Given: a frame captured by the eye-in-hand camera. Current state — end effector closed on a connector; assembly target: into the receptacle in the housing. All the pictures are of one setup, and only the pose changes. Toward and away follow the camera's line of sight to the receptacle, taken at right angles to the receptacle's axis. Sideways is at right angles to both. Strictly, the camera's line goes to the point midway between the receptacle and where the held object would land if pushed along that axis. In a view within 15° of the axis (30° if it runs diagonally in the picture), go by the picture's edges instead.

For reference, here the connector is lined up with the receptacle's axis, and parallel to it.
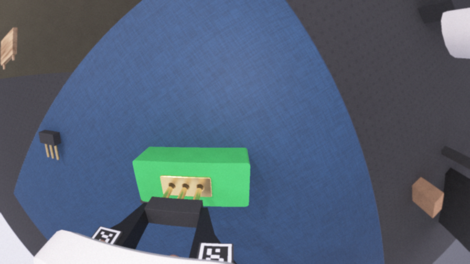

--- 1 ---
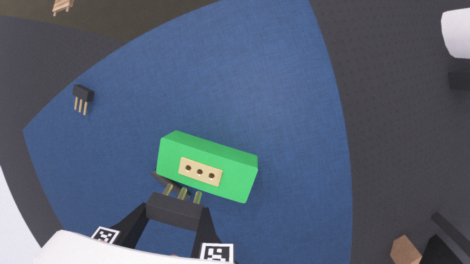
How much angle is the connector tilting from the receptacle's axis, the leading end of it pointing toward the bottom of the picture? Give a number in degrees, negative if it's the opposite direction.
-3
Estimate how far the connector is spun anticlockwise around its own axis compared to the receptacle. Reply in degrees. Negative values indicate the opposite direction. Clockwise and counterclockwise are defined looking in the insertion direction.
1
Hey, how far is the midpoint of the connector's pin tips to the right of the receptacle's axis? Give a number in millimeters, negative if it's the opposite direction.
-2.4
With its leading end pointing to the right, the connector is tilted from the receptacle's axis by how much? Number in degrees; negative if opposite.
-6
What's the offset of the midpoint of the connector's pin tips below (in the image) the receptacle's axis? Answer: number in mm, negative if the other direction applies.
-0.5
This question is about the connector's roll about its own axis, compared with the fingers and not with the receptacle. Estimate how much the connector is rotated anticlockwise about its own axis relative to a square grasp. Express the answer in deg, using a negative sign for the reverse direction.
-14
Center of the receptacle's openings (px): (199, 172)
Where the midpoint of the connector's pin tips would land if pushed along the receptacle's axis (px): (197, 171)

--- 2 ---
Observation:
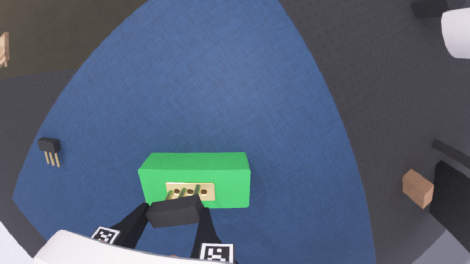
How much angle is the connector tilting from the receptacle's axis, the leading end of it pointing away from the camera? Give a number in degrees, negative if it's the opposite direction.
2
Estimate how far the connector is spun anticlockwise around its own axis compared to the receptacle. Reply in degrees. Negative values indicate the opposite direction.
16
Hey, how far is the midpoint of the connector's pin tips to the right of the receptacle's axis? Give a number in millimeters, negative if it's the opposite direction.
-5.2
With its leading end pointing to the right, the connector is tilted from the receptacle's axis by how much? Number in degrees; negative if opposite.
4
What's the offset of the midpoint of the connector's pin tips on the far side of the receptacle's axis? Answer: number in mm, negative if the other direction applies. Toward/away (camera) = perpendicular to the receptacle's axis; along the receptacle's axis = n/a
-9.3
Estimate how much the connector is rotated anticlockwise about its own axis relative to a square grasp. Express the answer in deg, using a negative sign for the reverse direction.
16
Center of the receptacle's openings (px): (190, 192)
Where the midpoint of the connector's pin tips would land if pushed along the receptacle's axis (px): (186, 182)

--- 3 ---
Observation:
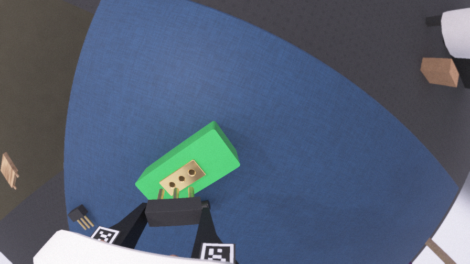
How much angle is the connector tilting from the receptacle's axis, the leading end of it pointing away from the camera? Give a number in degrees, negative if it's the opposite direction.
3
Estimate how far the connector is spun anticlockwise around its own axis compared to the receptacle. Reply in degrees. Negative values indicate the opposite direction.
-34
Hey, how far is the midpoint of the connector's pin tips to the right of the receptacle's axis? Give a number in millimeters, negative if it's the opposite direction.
-1.4
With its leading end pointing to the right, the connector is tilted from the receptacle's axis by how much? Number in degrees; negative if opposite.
-7
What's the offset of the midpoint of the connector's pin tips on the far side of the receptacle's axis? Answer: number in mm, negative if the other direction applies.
-2.5
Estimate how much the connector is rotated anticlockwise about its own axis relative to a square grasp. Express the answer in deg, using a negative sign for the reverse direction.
0
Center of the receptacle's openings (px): (181, 179)
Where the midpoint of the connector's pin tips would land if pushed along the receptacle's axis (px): (180, 176)

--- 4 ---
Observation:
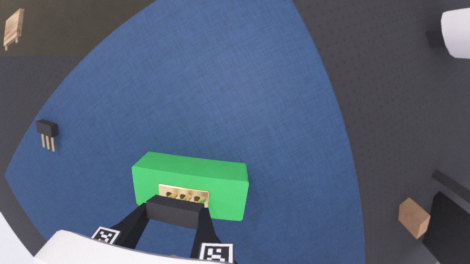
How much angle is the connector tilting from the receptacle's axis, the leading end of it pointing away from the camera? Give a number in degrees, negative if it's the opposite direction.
10
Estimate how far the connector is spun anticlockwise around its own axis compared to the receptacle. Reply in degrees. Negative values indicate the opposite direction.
3
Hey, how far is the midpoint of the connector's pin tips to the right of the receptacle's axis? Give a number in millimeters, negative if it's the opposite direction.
4.4
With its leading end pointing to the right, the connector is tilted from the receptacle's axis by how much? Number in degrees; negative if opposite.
11
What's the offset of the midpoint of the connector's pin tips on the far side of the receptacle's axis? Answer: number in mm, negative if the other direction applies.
-4.5
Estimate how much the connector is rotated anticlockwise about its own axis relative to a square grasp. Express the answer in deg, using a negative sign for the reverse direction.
-5
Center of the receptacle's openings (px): (182, 197)
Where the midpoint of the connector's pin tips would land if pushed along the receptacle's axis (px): (189, 195)
